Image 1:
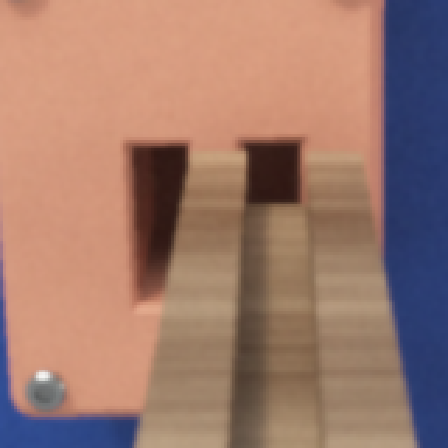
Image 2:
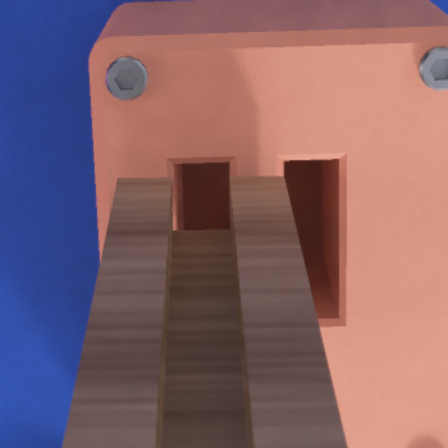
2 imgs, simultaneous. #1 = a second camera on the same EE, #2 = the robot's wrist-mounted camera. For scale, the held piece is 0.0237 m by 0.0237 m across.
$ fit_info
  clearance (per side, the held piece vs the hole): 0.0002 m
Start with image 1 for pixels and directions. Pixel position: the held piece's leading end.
[276, 233]
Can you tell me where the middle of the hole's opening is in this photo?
[218, 226]
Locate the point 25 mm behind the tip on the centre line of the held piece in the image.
[276, 292]
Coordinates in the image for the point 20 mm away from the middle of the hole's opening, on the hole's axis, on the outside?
[215, 274]
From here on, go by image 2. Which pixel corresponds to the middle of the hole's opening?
[258, 244]
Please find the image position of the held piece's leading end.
[201, 257]
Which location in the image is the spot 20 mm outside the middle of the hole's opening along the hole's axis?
[261, 280]
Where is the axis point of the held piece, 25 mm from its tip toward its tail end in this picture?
[202, 309]
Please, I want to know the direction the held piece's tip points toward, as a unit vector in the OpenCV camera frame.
[-0.01, -0.39, 0.92]
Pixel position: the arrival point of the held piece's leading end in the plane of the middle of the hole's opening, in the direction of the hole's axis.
[202, 249]
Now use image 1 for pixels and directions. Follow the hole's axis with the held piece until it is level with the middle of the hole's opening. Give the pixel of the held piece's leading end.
[276, 222]
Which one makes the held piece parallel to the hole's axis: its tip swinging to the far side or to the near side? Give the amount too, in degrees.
1° to the near side
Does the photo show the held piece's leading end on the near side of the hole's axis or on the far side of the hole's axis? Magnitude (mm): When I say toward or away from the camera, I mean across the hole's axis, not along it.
0.9 mm to the near side
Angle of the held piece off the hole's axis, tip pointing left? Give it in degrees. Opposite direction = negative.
-1
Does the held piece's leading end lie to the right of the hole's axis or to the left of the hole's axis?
Right
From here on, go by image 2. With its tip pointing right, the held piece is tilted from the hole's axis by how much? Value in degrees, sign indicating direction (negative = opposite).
-1
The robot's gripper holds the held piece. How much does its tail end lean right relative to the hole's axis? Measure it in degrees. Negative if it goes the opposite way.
+1
